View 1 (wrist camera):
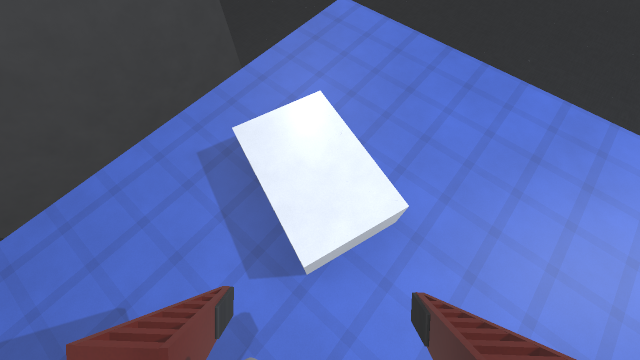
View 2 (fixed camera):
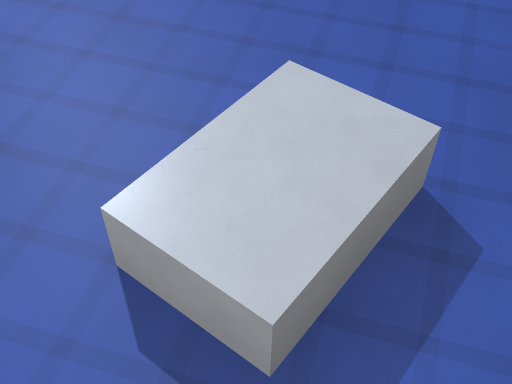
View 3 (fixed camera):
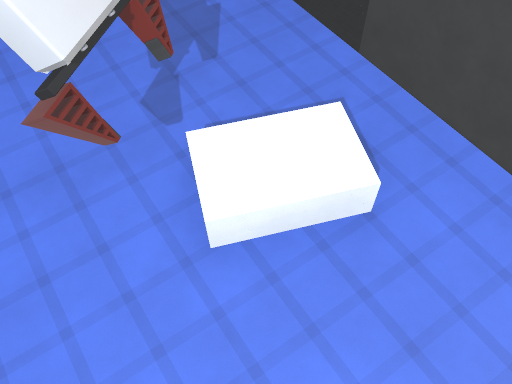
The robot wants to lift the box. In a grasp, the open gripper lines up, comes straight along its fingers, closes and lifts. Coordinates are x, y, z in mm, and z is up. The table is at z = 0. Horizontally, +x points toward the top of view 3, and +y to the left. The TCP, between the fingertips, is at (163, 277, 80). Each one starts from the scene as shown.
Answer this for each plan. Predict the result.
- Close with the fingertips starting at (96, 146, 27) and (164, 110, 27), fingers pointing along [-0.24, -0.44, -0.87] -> It slips out of the fingers as they lift.
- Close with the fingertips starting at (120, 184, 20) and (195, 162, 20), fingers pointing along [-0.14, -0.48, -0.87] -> A finger hits the box on the way in.
